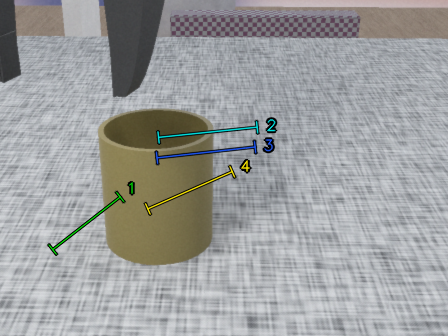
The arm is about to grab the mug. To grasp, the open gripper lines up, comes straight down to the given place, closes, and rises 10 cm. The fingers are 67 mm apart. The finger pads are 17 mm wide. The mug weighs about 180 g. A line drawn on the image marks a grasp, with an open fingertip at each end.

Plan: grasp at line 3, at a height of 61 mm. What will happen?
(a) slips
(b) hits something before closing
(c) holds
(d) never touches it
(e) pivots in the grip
c
